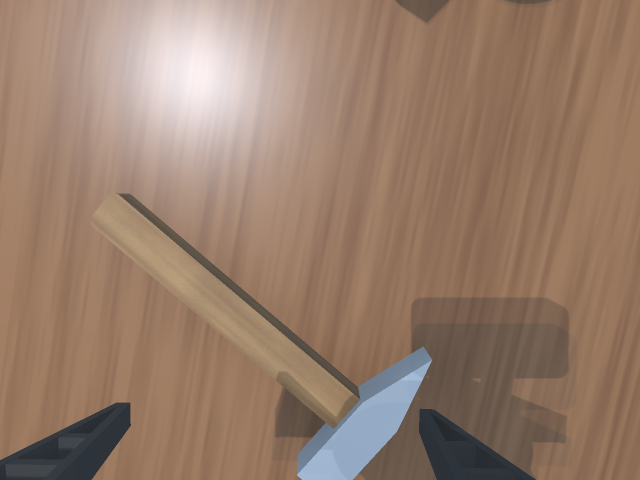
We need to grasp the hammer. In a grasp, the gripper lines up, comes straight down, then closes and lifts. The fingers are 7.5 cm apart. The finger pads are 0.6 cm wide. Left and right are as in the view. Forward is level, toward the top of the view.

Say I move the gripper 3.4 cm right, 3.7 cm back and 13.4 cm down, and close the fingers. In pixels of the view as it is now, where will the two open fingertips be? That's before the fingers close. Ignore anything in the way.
(289, 375) and (434, 378)

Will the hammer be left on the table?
Yes.

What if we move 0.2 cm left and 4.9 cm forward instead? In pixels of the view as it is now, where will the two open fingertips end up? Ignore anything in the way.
(114, 226) and (413, 233)

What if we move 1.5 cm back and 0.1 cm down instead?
(134, 466) and (417, 472)

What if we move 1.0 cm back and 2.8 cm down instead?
(162, 407) and (402, 412)

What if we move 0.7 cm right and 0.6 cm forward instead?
(155, 393) and (445, 399)

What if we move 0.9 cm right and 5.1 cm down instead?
(205, 354) and (416, 358)

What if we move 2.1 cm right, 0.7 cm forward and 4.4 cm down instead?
(237, 340) and (457, 344)

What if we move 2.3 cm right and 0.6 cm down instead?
(222, 404) and (497, 409)
